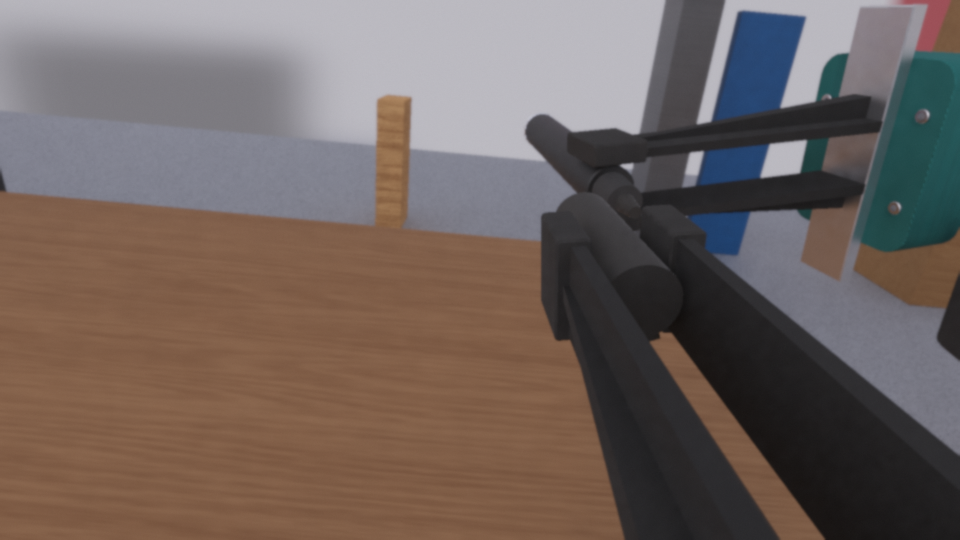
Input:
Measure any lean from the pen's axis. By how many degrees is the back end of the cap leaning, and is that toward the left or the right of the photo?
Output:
3°, toward the left.

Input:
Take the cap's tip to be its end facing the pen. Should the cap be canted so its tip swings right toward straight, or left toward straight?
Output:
Left

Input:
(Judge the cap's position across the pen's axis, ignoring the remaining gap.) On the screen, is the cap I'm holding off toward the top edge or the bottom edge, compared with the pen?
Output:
top

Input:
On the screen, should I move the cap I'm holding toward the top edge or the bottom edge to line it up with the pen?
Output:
bottom

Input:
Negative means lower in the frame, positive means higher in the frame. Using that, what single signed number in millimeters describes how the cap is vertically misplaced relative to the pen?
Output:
+1 mm

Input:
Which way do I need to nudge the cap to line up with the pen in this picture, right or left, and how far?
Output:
Right, 19 mm

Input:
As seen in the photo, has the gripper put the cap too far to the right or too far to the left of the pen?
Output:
It has put it too far to the left.

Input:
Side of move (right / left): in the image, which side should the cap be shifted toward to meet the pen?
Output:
Right
